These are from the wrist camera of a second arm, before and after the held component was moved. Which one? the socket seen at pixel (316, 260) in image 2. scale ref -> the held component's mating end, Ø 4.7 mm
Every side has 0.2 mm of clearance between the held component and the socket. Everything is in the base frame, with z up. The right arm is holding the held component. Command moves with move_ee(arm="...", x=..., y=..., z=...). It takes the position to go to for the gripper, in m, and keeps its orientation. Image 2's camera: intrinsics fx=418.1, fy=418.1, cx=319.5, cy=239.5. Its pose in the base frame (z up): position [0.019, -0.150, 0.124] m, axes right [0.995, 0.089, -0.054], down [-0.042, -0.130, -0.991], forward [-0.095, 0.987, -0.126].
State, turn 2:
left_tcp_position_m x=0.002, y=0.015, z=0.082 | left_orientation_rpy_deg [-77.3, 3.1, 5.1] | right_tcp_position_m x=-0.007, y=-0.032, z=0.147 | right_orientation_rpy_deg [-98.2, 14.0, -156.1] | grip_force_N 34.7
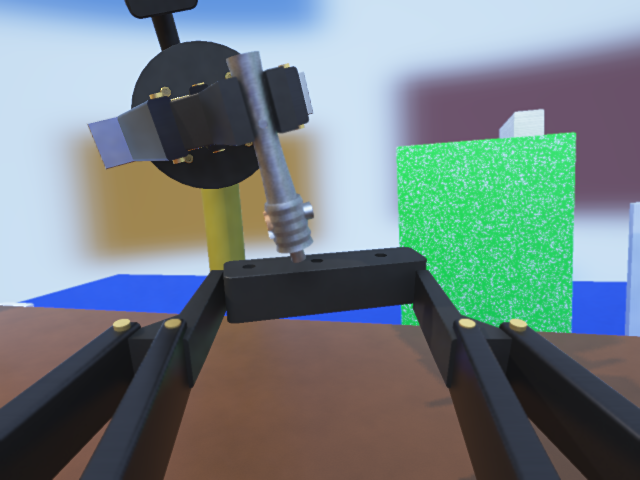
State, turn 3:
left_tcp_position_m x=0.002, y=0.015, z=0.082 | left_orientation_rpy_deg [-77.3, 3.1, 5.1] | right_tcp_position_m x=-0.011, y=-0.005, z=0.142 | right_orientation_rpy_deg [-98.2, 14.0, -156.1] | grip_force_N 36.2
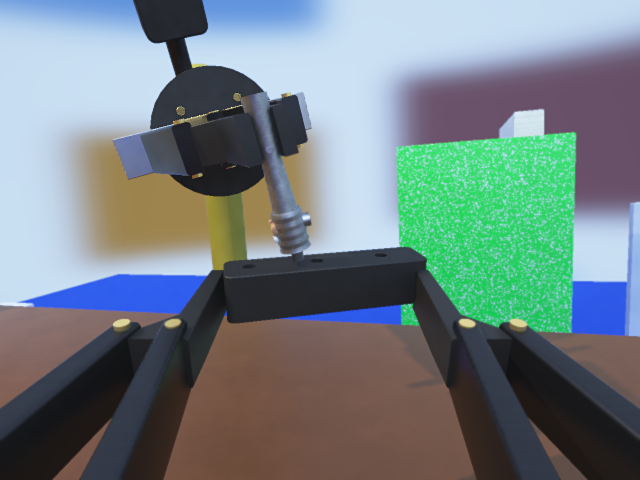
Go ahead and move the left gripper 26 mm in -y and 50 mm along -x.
move_ee(arm="left", x=-0.048, y=-0.011, z=0.082)
